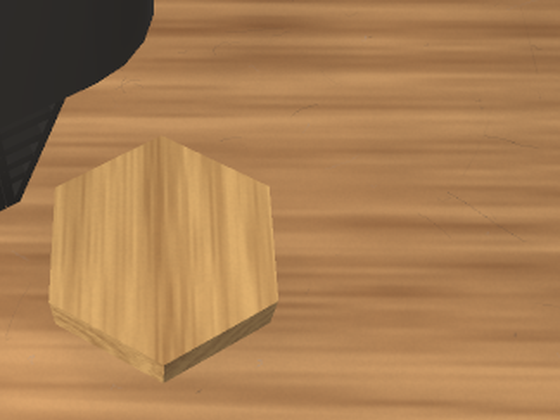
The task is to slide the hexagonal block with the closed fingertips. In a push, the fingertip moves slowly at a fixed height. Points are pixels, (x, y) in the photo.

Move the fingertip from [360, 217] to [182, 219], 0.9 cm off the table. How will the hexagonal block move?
It slides, and turns counterclockwise by about 20° (seen from above).
